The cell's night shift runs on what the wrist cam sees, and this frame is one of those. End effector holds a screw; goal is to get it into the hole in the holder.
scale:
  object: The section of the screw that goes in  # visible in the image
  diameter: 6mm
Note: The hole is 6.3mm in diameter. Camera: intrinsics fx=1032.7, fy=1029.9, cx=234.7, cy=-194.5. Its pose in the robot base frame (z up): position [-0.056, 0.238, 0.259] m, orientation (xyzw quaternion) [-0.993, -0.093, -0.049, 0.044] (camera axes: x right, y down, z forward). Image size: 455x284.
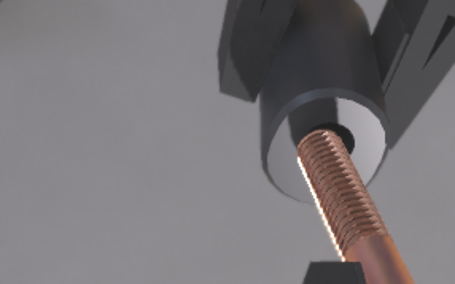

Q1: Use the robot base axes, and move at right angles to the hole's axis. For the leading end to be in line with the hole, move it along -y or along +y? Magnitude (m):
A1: 0.000 m

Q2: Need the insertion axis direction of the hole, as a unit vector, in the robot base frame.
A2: [0.03, 0.42, -0.90]

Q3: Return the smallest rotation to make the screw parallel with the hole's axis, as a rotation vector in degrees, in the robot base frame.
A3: [2, -13, -6]

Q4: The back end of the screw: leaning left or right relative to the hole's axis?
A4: Right

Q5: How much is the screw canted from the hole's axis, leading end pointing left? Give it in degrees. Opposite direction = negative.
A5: 14

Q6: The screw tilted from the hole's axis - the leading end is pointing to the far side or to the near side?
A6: Near side
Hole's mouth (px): (329, 143)
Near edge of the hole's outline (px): (327, 122)
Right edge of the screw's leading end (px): (340, 142)
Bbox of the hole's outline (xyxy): [304, 122, 354, 164]
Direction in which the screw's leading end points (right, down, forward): [-0.23, -0.34, 0.91]
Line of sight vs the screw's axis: 42°
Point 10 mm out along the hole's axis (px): (336, 200)
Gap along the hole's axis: 0.001 m
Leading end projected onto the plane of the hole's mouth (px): (318, 143)
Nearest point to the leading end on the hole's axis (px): (329, 148)
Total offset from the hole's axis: 0.001 m
